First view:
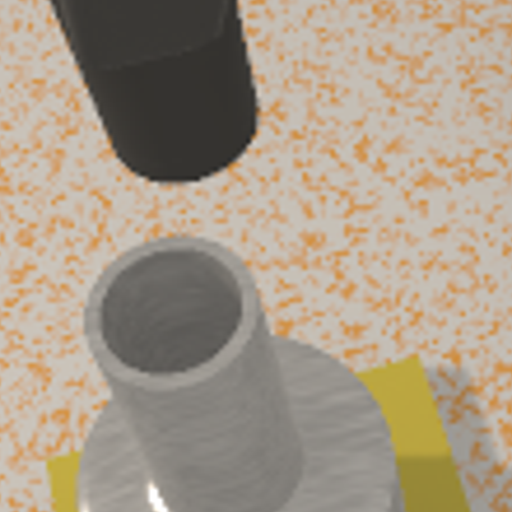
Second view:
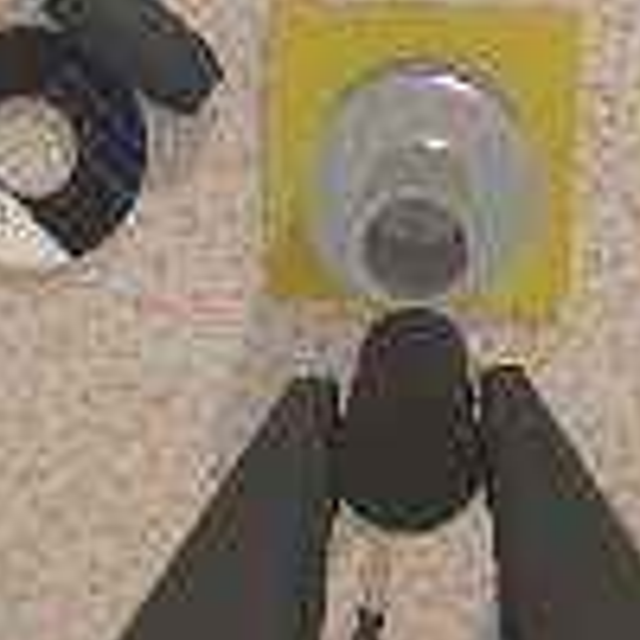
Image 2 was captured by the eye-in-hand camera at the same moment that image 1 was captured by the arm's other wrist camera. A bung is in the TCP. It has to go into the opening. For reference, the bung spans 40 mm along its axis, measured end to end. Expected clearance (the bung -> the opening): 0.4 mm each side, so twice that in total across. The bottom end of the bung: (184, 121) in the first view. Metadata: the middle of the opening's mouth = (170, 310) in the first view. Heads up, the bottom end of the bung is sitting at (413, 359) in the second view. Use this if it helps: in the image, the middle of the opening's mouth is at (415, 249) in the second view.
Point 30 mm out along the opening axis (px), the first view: (112, 160)
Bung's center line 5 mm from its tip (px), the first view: (174, 90)
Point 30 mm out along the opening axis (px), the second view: (411, 299)
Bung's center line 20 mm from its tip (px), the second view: (411, 407)
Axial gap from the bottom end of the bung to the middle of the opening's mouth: 32 mm
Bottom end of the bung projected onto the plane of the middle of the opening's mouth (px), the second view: (417, 298)
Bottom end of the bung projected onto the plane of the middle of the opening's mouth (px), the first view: (236, 287)
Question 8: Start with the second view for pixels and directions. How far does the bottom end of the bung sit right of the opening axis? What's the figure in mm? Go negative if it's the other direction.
0
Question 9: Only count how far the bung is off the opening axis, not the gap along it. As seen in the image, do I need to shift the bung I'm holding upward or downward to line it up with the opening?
upward
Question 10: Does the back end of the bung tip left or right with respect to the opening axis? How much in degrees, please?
0.0°
